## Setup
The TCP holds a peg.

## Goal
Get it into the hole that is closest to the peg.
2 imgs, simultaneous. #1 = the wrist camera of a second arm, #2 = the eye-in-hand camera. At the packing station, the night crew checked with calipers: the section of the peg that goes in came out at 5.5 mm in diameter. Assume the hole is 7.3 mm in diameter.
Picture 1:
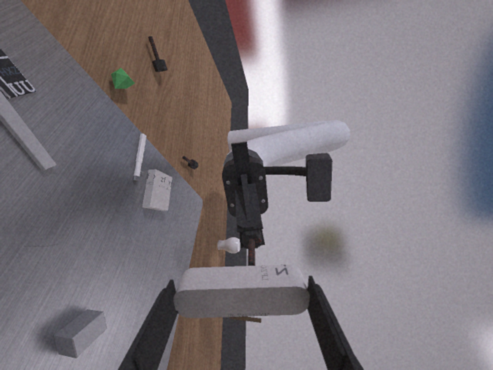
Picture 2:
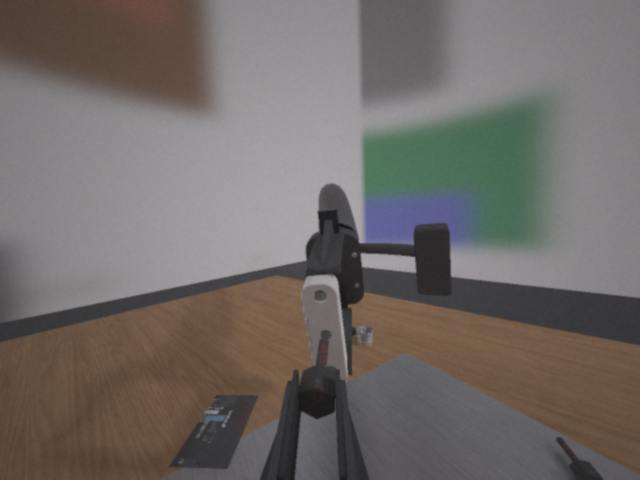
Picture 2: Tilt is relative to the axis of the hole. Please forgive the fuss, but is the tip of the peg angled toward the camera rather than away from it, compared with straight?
No
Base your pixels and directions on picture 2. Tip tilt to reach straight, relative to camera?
2° toward the camera.
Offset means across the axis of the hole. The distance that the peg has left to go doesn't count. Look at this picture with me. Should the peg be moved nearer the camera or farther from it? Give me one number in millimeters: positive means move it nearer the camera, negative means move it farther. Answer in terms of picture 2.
-4 mm
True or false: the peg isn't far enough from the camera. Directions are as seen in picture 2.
True
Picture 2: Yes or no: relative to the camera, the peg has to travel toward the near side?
No
